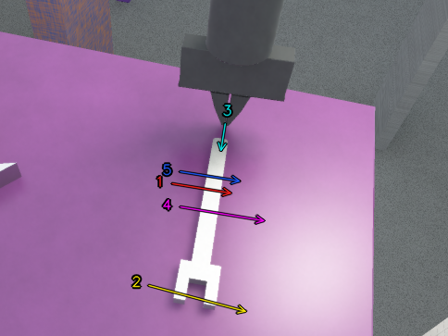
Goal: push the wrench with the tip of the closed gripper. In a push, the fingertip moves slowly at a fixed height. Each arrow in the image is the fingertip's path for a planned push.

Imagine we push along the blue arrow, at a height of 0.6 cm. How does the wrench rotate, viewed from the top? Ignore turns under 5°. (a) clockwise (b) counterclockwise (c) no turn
a
